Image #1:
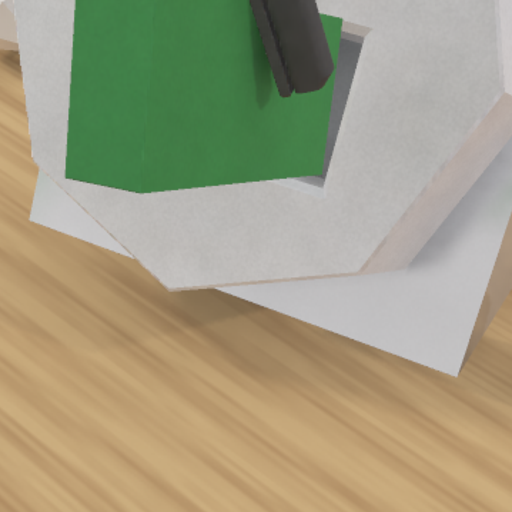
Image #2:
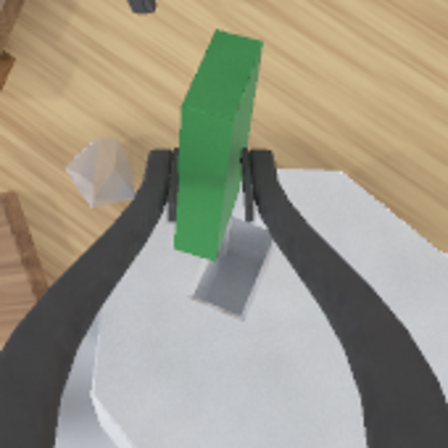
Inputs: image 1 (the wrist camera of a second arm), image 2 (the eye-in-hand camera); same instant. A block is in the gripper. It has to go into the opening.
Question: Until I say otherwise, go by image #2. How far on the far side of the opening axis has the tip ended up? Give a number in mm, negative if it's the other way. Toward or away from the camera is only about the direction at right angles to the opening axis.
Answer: 1.4

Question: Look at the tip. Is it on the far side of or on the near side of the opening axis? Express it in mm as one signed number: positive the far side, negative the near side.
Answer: 1.4
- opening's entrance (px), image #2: (235, 261)
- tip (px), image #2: (208, 217)
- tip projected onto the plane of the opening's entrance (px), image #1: (348, 106)
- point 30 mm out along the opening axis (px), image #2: (241, 214)

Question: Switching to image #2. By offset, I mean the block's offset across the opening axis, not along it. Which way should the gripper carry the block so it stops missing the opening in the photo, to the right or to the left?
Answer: It should carry it to the right.
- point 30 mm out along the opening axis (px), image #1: (241, 86)

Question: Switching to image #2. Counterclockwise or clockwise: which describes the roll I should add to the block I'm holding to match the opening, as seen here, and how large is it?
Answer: Clockwise, 6.6°.
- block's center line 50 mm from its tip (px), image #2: (220, 104)
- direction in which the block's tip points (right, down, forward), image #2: [-0.06, 0.69, 0.72]
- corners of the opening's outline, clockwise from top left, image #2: (231, 212), (276, 230), (240, 314), (192, 293)
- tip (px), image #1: (301, 93)

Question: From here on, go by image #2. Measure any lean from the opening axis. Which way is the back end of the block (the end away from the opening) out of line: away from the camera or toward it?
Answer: Away from the camera

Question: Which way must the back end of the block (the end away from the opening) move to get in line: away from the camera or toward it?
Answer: Toward it

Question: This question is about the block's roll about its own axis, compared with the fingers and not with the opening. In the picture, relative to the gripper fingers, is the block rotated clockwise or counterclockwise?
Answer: It's rotated clockwise.

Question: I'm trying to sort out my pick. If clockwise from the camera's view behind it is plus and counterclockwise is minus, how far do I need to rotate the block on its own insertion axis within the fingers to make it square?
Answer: -17.0°
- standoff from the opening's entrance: 24.3 mm
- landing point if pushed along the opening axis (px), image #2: (206, 254)

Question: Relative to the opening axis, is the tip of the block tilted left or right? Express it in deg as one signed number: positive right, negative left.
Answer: -1.8

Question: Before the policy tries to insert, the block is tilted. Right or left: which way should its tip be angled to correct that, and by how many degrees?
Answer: Right, 1.8 degrees
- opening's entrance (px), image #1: (305, 103)
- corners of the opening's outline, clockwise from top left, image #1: (290, 16), (361, 35), (319, 188), (252, 166)

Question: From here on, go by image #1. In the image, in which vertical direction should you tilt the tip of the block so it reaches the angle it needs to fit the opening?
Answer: Down

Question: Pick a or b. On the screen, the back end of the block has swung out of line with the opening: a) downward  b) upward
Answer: a
